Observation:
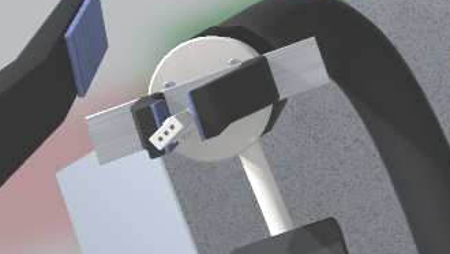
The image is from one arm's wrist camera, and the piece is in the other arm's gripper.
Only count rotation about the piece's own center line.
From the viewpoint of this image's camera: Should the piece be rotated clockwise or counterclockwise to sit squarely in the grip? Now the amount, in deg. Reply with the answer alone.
clockwise, 26°
